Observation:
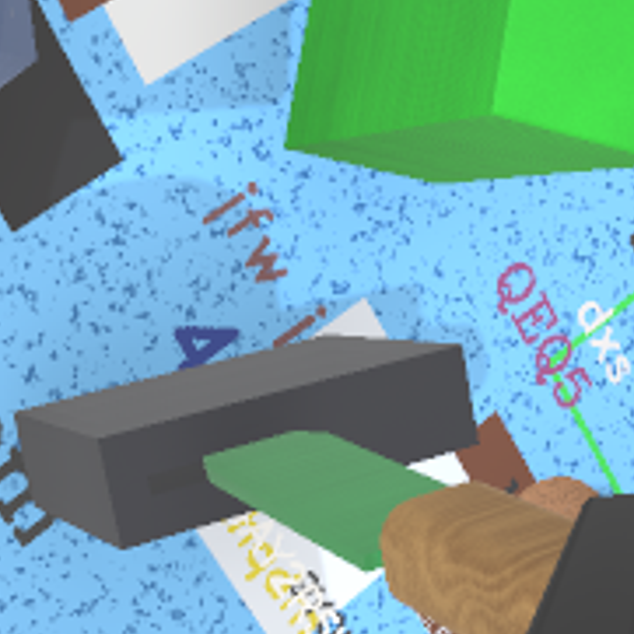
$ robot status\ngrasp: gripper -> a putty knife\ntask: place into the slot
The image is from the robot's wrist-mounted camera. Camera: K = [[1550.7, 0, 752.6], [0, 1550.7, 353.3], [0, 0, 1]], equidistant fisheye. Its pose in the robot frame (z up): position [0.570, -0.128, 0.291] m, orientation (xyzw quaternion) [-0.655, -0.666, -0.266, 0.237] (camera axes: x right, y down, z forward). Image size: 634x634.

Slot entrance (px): (212, 468)
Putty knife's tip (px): (250, 447)
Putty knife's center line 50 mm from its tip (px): (393, 519)
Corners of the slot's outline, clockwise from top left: (147, 475), (271, 441), (275, 461), (151, 496)
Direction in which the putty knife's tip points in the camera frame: [-0.66, -0.15, 0.74]
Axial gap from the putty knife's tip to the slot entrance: 1 mm
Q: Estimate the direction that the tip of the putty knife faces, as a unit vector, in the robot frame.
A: [-0.10, 0.00, -0.99]
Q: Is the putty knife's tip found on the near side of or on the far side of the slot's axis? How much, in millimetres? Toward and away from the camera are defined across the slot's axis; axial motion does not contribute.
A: Far side, 5 mm
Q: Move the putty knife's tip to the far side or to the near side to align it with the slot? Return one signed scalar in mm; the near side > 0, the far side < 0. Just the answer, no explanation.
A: 5
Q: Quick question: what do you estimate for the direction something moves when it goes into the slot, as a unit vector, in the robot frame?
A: [0.00, 0.00, -1.00]
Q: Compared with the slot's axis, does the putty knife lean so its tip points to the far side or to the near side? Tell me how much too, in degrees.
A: Near side, 1.8°
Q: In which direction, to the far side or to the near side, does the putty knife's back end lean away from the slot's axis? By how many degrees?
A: Far side, 1.8°
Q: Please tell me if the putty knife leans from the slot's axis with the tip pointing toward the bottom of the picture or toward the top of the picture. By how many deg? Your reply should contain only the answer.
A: Up, 5.7°
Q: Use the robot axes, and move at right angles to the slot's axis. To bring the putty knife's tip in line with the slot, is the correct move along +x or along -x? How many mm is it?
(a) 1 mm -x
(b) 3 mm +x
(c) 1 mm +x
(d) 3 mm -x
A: b
